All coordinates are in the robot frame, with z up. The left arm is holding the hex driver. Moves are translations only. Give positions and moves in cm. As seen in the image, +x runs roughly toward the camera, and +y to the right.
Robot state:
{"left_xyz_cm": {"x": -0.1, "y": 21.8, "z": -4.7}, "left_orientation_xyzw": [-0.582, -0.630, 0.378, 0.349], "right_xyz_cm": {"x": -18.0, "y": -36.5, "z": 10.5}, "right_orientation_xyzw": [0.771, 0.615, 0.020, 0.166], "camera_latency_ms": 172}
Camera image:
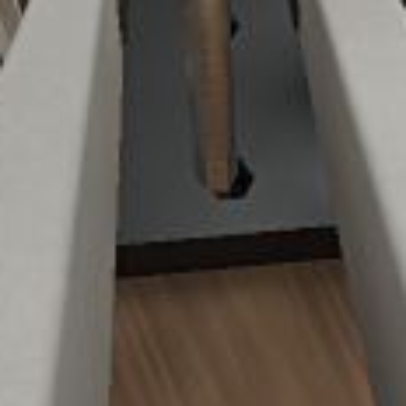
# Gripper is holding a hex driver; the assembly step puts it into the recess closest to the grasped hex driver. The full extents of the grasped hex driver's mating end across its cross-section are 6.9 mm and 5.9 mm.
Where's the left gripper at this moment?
{"x": -0.1, "y": 21.8, "z": -4.7}

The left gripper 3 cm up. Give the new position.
{"x": -0.1, "y": 21.8, "z": -1.7}
